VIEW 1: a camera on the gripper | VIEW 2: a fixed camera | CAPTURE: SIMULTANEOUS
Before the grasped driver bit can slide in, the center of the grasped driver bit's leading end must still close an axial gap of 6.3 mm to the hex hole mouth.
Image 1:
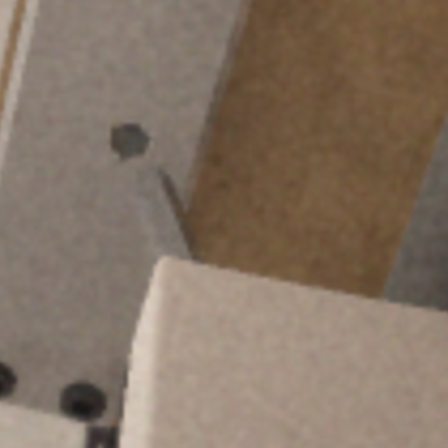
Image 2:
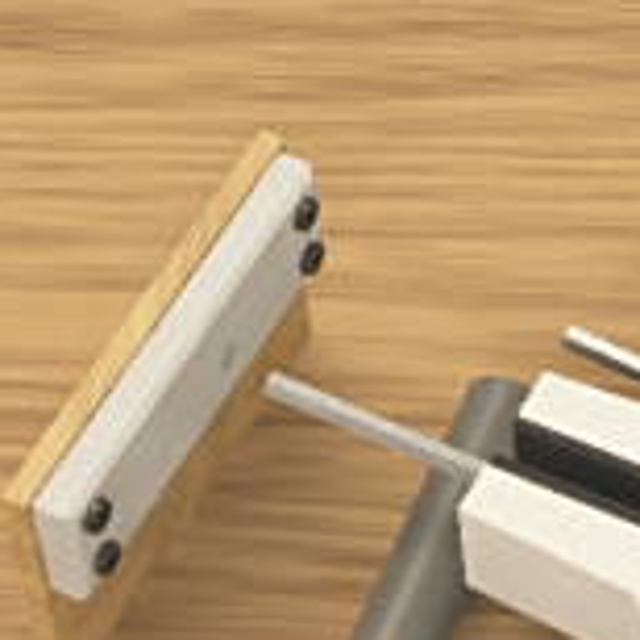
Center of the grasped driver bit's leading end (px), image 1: [150, 181]
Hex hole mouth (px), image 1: [129, 141]
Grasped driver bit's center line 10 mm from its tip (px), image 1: [168, 232]
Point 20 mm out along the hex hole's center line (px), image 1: [110, 251]
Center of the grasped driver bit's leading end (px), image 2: [267, 381]
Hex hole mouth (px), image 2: [231, 355]
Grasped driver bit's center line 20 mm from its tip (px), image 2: [384, 432]
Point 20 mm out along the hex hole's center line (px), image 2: [342, 401]
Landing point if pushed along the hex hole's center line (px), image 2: [232, 367]
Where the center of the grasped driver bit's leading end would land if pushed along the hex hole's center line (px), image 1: [154, 149]
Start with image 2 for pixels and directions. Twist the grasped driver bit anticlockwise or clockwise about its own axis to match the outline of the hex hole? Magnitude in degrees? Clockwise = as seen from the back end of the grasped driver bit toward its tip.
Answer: Can't tell exactly from this view: probably between 14.0 degrees clockwise and 15.0 degrees anticlockwise. I'd look again from closer, or from another side.
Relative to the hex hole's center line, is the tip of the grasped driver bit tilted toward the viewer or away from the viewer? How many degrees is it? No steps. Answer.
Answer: 14.9 degrees toward
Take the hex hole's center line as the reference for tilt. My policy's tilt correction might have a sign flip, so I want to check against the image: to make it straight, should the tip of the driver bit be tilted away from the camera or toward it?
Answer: The tip should be tilted away from the camera.
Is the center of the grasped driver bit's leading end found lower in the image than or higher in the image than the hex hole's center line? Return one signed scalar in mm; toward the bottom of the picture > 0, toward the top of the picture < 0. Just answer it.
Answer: 2
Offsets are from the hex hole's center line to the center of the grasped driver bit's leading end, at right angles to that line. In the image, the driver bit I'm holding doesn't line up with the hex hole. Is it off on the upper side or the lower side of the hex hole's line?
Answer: lower
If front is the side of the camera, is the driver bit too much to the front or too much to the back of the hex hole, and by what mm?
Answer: Too much to the back, 2 mm.
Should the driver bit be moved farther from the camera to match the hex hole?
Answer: No
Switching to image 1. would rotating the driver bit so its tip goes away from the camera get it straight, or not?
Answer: no
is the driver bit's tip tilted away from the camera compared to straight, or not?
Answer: yes
